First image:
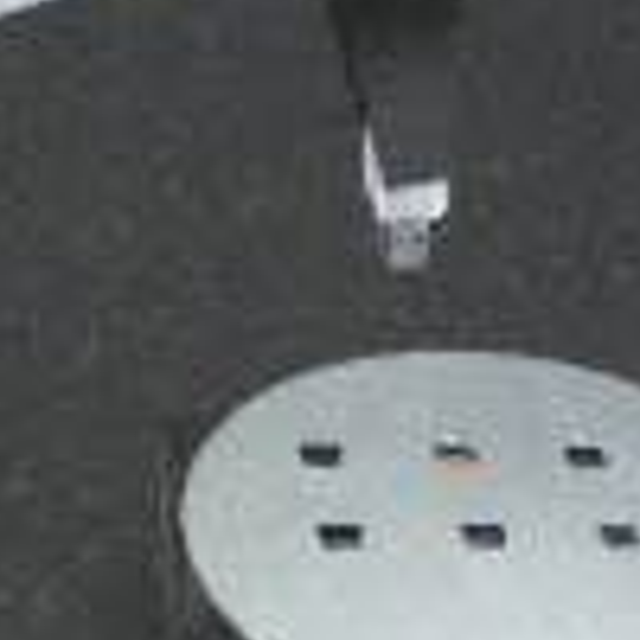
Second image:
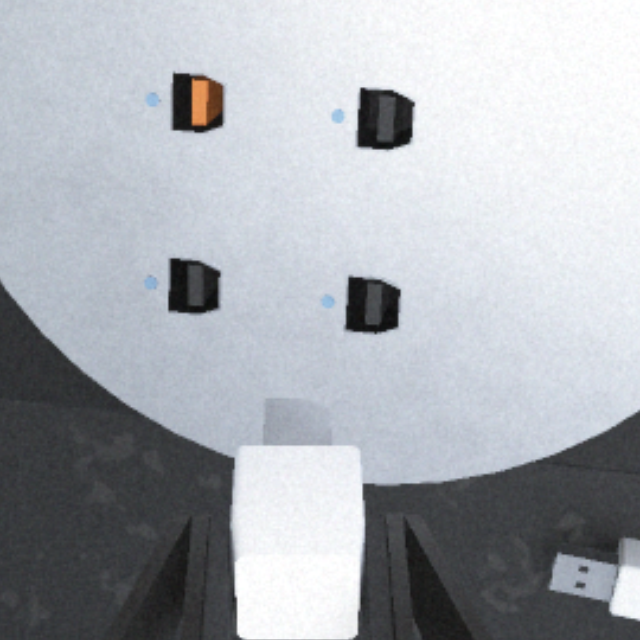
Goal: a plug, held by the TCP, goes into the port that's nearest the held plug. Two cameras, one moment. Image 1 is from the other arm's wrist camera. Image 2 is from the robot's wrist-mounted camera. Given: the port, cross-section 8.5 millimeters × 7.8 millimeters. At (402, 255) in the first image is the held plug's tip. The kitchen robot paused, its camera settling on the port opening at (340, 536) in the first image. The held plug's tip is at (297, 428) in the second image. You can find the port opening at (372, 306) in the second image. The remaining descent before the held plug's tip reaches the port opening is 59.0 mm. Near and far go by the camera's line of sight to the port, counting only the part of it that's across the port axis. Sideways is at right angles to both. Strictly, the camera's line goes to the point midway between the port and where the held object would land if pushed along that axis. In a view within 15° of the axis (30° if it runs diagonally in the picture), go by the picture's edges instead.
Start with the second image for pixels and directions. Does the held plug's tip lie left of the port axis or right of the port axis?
left
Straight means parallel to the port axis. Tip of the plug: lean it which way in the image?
Right
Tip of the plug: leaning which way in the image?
Left
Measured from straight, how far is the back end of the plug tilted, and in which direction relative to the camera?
2°, away from the camera
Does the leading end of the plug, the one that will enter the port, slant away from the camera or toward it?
toward
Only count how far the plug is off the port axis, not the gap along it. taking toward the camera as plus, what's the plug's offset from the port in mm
+5.3 mm
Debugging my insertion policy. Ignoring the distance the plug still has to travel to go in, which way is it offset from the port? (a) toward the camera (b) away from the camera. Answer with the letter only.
a
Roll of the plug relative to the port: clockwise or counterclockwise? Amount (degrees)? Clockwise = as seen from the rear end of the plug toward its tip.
2 degrees counterclockwise
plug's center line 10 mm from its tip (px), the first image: (403, 207)
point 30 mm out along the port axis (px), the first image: (354, 401)
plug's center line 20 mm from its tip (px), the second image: (297, 529)
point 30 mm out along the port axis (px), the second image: (340, 381)
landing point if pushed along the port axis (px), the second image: (372, 268)
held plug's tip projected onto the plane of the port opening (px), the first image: (370, 534)
